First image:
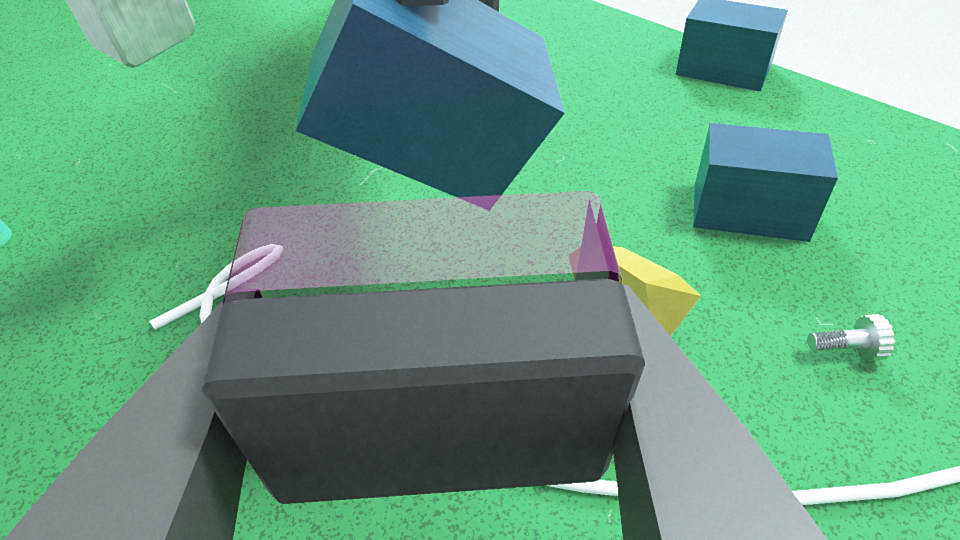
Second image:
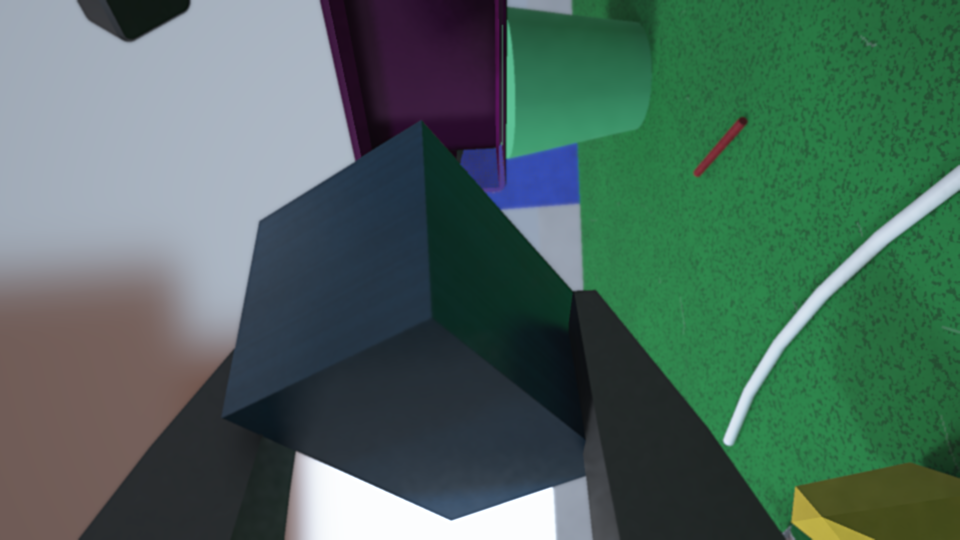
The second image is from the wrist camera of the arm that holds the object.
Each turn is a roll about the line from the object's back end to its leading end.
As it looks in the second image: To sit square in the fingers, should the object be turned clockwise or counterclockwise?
Clockwise
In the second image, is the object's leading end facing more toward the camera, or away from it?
Away
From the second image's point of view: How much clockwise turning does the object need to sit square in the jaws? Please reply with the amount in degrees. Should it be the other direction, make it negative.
31.3
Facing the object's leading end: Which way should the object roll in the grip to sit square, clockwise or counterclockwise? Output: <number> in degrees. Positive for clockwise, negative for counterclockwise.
-31.3
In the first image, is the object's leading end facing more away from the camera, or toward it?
Toward
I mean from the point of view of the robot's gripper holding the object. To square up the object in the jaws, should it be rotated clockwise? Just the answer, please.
Yes
